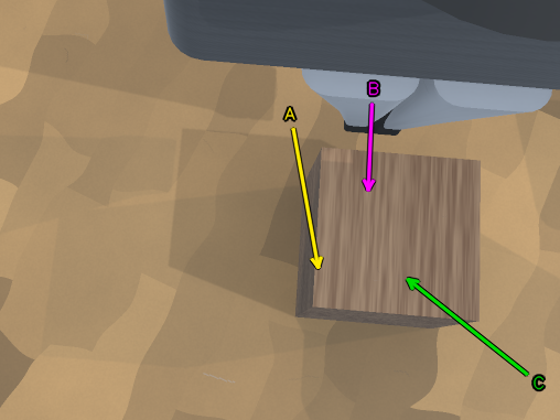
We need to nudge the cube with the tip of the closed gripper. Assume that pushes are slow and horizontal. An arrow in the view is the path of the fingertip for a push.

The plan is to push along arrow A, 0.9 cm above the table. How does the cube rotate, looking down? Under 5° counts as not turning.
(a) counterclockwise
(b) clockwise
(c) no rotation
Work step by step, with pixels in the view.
The push goes from [293, 129] to [318, 267].
In the view, it goes mostly down.
The center of mass is at [380, 244]. Projected to the push's height, it's at [371, 251].
The push's line passes left of the center of mass.
Pushing down, left of the center of mass, turns it counterclockwise.
Answer: a
